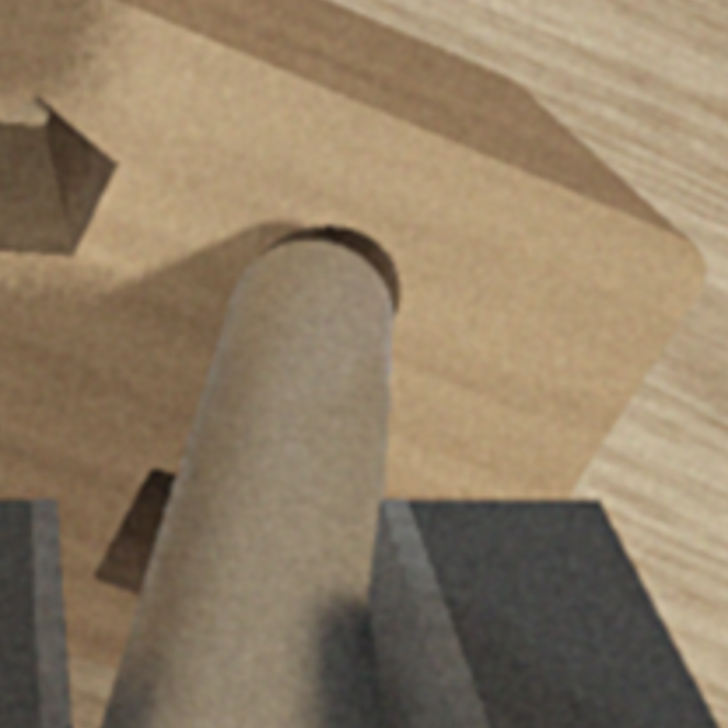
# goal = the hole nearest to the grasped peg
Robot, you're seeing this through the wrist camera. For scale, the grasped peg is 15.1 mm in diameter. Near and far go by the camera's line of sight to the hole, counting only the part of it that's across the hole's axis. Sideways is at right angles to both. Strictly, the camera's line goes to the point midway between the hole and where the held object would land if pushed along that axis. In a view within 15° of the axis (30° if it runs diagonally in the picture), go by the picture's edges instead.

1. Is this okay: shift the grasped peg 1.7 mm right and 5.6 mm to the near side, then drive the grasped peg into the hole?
No. That move goes the wrong way. Swing the grasped peg's back end 12 deg right and 12 deg to the far side, pivoting on its tip. Move the grasped peg 1.7 mm right and 5.6 mm to the far side. Then slide it straight in.
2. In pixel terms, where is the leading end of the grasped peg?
(310, 317)
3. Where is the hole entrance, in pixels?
(320, 299)
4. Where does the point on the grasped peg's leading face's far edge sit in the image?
(343, 387)
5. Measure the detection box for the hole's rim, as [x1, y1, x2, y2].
[240, 224, 400, 371]
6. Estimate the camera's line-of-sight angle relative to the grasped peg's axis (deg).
20
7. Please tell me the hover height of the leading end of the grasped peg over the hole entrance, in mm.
12.9
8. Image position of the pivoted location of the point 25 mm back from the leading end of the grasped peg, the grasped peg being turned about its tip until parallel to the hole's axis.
(378, 450)
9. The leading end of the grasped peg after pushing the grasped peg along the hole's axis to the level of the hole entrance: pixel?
(282, 263)
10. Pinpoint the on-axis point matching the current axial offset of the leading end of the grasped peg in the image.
(351, 355)
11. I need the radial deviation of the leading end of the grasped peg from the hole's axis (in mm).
5.8
